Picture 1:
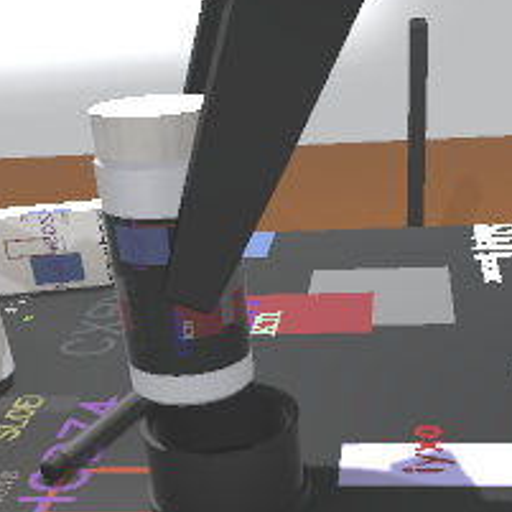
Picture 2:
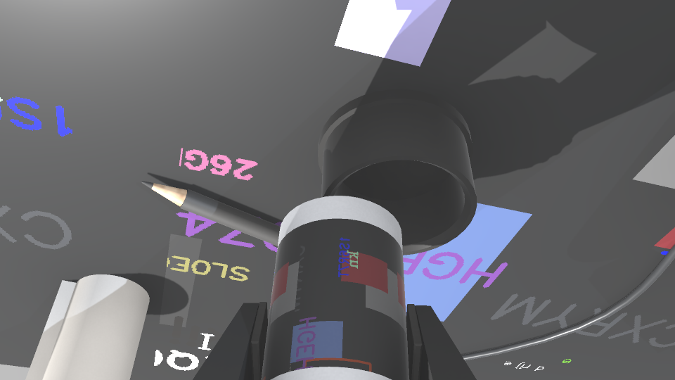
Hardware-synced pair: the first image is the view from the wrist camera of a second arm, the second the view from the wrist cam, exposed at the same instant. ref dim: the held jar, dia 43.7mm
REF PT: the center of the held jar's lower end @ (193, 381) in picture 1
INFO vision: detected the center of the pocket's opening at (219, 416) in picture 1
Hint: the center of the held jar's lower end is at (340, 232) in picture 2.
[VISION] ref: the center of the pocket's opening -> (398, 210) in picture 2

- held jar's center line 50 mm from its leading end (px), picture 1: (175, 240)
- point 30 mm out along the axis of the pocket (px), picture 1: (209, 334)
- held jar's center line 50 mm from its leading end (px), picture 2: (336, 361)
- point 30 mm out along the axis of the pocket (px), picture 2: (403, 281)
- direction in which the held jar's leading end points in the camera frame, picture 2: [0.03, -0.74, 0.67]
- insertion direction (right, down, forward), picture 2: [0.01, -0.75, 0.67]
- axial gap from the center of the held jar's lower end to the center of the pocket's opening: 4.8 mm
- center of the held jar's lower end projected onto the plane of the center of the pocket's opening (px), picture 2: (340, 221)
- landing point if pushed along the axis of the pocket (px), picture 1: (195, 393)
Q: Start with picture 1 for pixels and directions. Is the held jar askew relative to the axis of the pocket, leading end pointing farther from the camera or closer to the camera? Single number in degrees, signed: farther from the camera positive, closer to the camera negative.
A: -1.2
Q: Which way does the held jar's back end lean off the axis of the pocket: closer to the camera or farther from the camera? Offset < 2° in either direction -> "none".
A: none
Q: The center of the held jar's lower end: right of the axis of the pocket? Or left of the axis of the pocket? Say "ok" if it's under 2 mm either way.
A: left
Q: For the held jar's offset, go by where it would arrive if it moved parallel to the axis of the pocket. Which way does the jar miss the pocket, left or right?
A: left
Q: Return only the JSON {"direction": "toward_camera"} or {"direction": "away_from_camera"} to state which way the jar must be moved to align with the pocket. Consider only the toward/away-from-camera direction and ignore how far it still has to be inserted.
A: {"direction": "toward_camera"}
